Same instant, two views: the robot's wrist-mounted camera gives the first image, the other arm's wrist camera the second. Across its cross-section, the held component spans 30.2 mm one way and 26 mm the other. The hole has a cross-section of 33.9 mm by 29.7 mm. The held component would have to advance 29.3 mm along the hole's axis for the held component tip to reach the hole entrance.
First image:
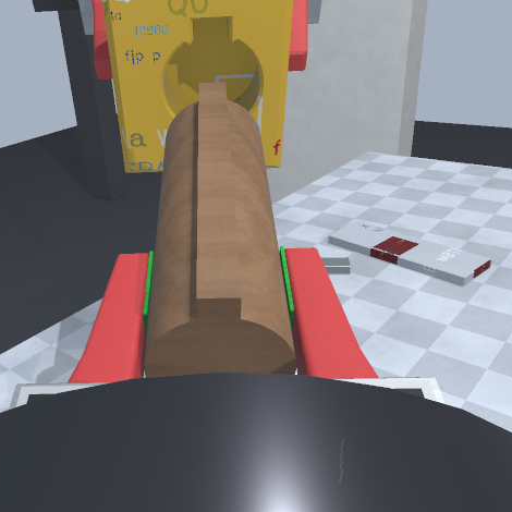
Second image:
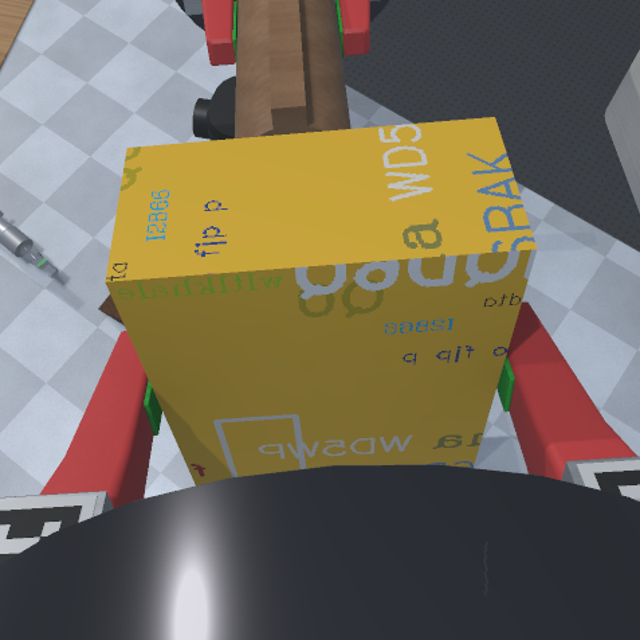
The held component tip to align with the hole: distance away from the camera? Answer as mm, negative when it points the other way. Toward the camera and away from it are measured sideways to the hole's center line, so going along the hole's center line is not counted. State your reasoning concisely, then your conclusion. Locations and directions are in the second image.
The second image: tip at [295, 178], hole at [298, 269]
The first image: tip at [213, 144], hole at [211, 86]
Let g be the gap along the axis, d the offset away from the second image's camera, and s the offset to the right in the second image
s ≈ 0.2 mm
In the second image it looks 19.1 mm out along the axis: 0.73 g - 0.68 d = 19.1
In the first image it looks 14.9 mm out along the axis: 0.39 g + 0.92 d + 0.02 s = 14.9
Solving: g = 29.6 mm, d = 3.7 mm
So: -3.7
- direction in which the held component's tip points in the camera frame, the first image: [0.04, -0.68, 0.73]
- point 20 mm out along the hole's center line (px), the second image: [295, 194]
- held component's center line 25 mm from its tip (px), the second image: [291, 106]
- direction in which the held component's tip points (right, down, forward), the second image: [0.04, 0.82, -0.58]
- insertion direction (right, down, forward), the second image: [0.04, 0.82, -0.58]
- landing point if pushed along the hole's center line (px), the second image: [300, 282]
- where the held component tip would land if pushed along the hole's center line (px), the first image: [211, 97]
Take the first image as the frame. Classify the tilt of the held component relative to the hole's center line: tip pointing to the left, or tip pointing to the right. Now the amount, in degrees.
0 degrees
